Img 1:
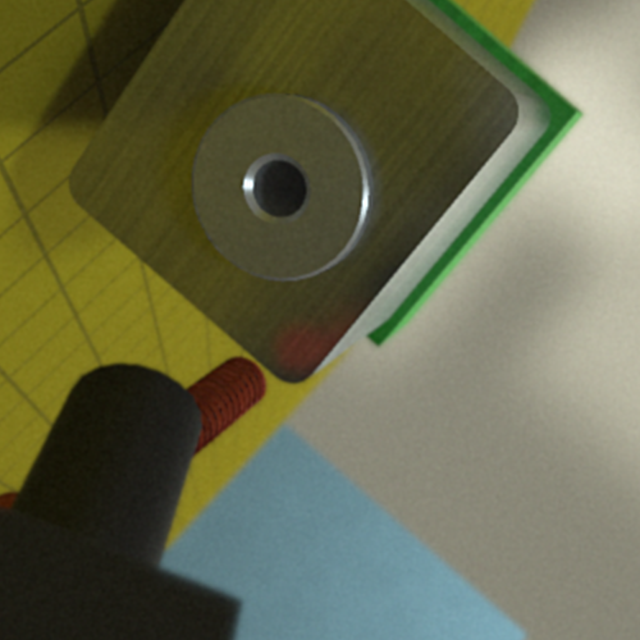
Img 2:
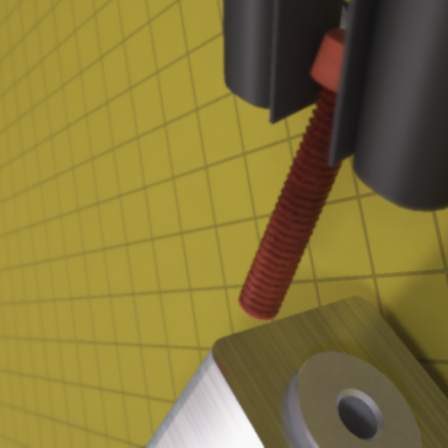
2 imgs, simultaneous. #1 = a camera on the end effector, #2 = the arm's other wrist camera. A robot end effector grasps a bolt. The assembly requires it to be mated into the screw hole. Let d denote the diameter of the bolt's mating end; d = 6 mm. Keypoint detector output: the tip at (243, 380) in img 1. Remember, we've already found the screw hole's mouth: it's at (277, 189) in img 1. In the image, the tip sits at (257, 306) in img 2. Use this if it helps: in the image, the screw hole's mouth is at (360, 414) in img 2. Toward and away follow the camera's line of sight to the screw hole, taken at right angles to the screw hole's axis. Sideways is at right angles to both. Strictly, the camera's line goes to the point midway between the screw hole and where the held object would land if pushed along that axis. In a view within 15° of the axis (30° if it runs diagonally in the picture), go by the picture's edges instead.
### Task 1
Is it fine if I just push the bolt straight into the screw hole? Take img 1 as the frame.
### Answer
No. Tilt the bolt's back end 5 degrees up in the image and 10 degrees closer to the camera, pivoting on its tip. Shift the bolt 17.7 mm up in the image and 9.8 mm closer to the camera. Then slide it straight in.
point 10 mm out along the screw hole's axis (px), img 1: (240, 195)
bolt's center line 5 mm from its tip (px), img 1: (220, 398)
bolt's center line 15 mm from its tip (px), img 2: (294, 216)
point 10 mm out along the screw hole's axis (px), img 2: (399, 374)
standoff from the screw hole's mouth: 6.2 mm
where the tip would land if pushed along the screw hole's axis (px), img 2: (239, 333)
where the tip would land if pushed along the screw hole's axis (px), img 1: (265, 366)
